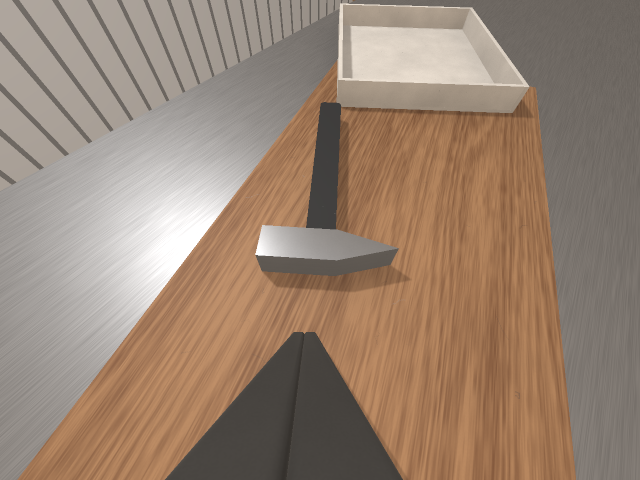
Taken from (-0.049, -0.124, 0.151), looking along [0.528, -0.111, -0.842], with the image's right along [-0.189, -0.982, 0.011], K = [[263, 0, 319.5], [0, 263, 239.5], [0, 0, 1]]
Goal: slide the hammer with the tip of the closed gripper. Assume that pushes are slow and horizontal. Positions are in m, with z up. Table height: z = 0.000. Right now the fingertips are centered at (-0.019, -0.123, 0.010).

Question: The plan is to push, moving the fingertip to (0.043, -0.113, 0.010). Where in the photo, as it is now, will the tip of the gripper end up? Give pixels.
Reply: (272, 242)

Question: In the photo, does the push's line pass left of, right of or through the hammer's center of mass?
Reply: Left of it

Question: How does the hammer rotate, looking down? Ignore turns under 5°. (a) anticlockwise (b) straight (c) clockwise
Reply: c
